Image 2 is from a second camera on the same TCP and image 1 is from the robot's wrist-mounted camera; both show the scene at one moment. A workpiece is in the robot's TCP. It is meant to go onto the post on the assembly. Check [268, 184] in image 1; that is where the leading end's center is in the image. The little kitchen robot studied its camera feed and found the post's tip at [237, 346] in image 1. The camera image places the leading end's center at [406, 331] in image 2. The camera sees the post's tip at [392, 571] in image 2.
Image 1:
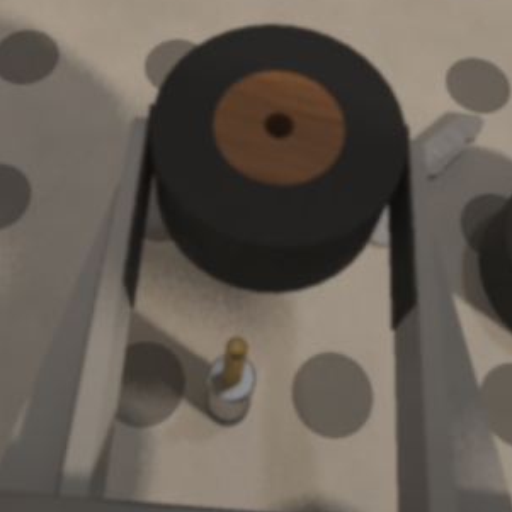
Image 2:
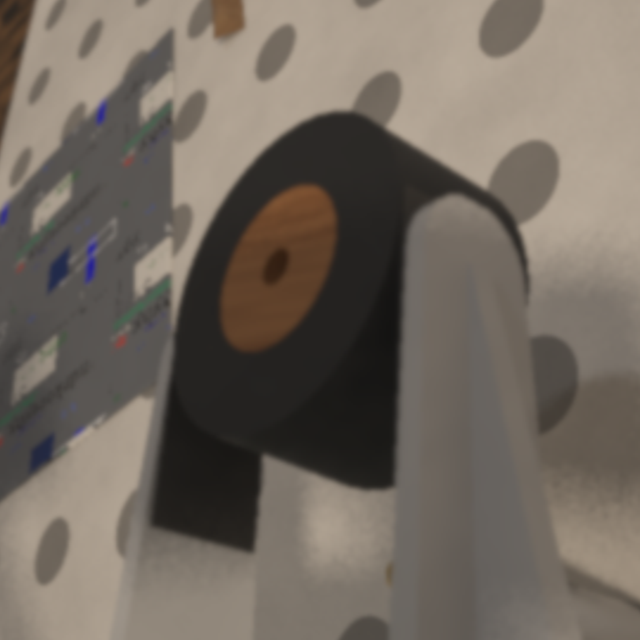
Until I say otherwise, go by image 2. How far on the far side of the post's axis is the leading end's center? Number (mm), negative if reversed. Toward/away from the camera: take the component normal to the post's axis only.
9

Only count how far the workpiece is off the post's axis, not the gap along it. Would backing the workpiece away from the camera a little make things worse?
Yes

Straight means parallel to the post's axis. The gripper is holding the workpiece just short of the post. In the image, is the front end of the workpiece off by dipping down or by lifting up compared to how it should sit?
down

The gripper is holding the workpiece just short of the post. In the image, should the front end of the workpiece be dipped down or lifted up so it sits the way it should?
up

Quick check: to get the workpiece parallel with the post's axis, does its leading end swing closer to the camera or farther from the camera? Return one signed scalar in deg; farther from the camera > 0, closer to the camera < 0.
1
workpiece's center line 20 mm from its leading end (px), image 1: [278, 130]
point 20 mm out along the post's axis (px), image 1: [242, 313]
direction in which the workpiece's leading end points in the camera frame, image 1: [-0.05, 0.56, 0.83]
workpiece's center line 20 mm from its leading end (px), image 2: [285, 271]
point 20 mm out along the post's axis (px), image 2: [257, 531]
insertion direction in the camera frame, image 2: [0.77, 0.39, 0.51]
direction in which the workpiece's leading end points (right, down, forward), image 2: [0.76, 0.42, 0.49]
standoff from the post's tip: 2 mm
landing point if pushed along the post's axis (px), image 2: [417, 336]
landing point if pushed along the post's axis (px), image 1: [268, 189]

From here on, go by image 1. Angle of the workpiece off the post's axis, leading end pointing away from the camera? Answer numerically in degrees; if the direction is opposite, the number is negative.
-2

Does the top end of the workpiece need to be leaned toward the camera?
Yes
